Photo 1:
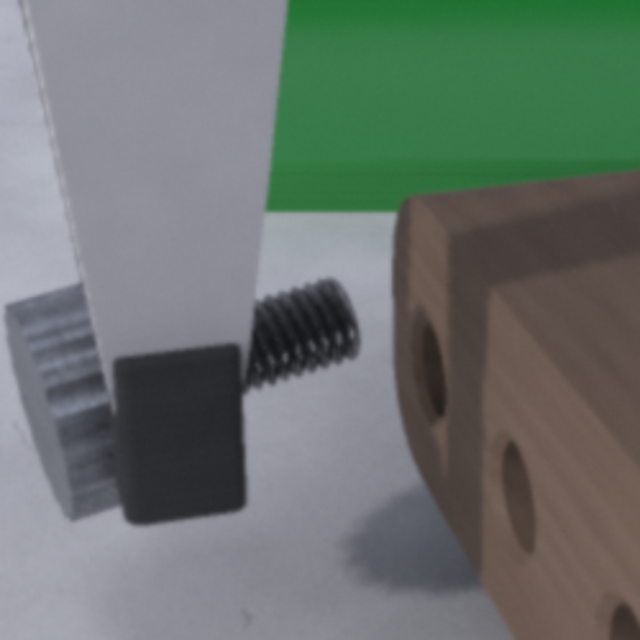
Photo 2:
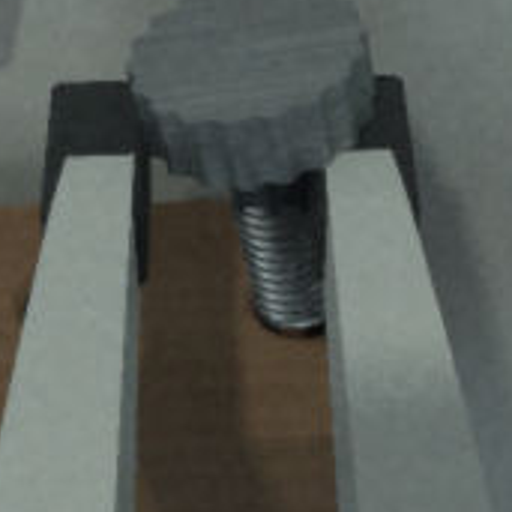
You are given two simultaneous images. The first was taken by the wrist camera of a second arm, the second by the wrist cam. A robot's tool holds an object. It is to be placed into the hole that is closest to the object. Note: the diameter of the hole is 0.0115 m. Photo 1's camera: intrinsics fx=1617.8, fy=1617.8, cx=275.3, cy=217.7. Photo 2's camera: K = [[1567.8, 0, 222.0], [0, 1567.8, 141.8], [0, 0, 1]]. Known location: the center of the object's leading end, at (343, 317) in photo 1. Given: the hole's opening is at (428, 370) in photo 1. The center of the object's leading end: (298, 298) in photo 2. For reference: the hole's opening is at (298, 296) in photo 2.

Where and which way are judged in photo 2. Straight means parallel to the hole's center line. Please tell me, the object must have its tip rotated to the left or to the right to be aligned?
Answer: To the left.
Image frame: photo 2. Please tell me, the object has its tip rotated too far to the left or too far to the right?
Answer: Too far to the right.
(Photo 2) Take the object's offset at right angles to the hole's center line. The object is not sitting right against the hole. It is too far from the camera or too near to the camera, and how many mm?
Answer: Too near to the camera, by 8.6 mm.
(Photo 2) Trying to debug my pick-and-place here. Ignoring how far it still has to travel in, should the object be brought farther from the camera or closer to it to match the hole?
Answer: Farther
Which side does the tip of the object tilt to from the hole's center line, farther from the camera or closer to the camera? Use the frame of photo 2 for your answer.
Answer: closer
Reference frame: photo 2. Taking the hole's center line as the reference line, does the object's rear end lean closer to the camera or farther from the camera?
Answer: farther
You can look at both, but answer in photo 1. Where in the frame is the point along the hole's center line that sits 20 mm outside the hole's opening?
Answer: (259, 393)
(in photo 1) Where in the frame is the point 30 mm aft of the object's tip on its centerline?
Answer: (88, 397)
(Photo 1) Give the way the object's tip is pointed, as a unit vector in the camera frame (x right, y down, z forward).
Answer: [0.92, -0.27, 0.29]
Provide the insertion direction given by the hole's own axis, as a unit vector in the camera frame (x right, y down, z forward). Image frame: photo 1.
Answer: [0.98, -0.11, 0.19]
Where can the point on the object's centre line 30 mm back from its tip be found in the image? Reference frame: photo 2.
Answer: (254, 90)
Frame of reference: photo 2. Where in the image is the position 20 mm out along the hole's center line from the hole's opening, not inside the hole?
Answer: (301, 183)
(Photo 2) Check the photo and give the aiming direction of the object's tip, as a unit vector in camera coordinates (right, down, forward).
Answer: [0.18, 0.76, 0.63]
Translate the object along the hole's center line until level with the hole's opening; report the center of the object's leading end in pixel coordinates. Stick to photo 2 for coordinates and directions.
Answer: (297, 353)
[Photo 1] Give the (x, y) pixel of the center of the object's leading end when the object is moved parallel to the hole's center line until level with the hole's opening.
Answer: (430, 306)
